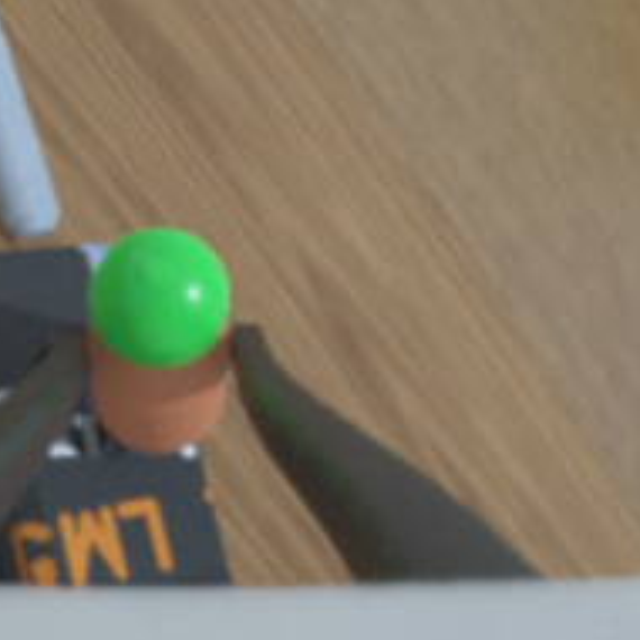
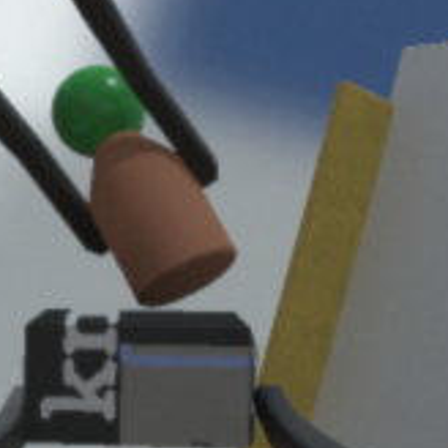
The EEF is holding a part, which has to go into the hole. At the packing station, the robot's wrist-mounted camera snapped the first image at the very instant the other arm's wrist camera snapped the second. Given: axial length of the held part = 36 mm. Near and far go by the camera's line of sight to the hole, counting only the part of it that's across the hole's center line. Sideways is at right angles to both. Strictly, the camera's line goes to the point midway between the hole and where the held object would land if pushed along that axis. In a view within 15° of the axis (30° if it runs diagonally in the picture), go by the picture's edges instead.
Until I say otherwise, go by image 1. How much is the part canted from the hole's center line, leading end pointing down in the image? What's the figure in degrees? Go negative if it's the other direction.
17
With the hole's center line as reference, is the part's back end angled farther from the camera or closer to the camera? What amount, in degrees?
26° closer
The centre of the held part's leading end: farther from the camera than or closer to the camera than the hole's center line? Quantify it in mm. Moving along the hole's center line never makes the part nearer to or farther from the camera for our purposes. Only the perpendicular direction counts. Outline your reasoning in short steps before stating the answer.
Image 1: leading end at (159, 391), hole at (90, 391)
Image 2: leading end at (189, 280), hole at (150, 325)
Let g be the gap along the axis, d the offset away from image 1's camera, and s the offset downward in image 1
s ≈ 3.9 mm
In image 1 it looks 6.9 mm out along the axis: 0.54 g + 0.84 d - 0.02 s = 6.9
In image 2 it looks 6.2 mm out along the axis: 1.0 g - 0.01 d + 0.07 s = 6.2
Solving: g = 6.0 mm, d = 4.5 mm
Answer: 4.5 mm farther
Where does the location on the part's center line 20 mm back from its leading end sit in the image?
(159, 330)
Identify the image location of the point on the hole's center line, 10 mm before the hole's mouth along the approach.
(131, 367)
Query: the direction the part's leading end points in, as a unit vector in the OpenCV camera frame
[0.01, 0.38, 0.92]
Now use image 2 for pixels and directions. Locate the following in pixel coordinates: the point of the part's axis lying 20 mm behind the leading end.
(125, 161)
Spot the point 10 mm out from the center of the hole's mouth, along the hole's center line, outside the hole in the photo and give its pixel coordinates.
(152, 253)
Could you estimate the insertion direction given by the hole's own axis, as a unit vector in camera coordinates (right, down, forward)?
[-0.02, 1.00, -0.06]
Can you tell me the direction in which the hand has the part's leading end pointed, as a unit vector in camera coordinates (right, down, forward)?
[0.44, 0.86, -0.25]
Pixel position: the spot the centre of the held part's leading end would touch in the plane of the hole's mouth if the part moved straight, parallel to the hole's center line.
(188, 324)
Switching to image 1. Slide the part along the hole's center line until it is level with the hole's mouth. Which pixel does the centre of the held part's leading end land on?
(133, 405)
